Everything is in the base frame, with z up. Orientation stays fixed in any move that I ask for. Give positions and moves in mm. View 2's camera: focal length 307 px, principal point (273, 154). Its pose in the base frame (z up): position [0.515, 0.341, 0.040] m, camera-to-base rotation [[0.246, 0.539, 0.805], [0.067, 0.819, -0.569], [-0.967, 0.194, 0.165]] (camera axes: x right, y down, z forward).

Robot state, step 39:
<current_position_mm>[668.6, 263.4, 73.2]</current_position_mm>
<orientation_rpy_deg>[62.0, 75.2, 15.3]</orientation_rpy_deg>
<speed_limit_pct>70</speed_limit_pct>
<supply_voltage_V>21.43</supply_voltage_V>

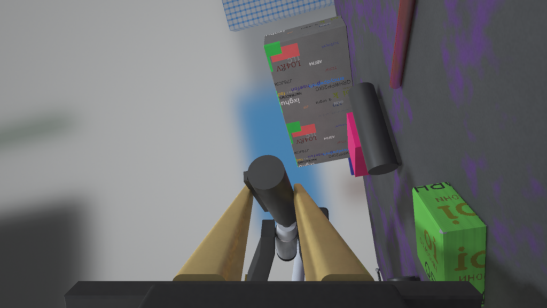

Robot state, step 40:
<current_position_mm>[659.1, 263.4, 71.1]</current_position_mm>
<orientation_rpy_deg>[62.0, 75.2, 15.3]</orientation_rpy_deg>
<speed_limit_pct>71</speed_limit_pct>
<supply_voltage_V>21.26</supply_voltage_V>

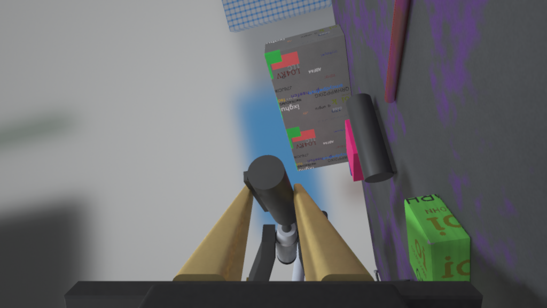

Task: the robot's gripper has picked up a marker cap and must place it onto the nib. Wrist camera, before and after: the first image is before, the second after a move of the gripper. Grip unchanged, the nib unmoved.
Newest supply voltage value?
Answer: 21.26 V
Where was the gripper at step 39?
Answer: [668.6, 263.4, 73.2]
